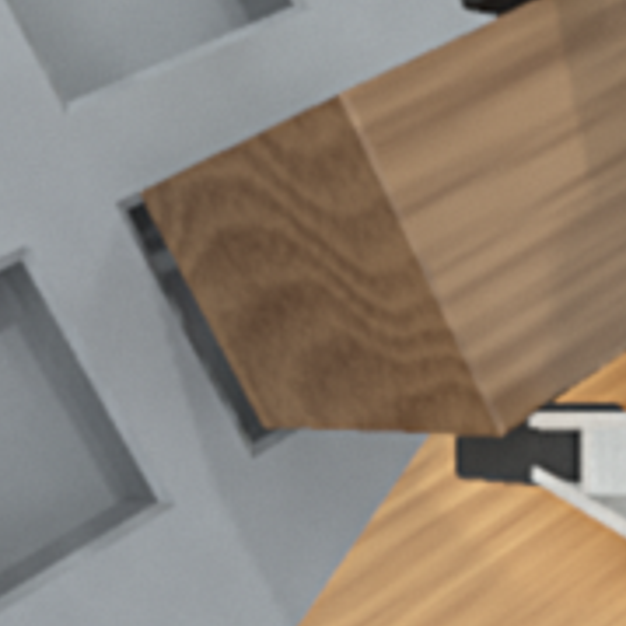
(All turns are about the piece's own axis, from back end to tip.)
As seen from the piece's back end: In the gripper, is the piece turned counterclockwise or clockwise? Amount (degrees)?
30.0° counterclockwise

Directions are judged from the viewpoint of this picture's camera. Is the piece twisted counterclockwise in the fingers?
yes

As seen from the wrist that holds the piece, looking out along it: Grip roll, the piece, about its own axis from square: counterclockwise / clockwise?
counterclockwise

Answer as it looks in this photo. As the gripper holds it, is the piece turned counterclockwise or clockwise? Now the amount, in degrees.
30.0° counterclockwise
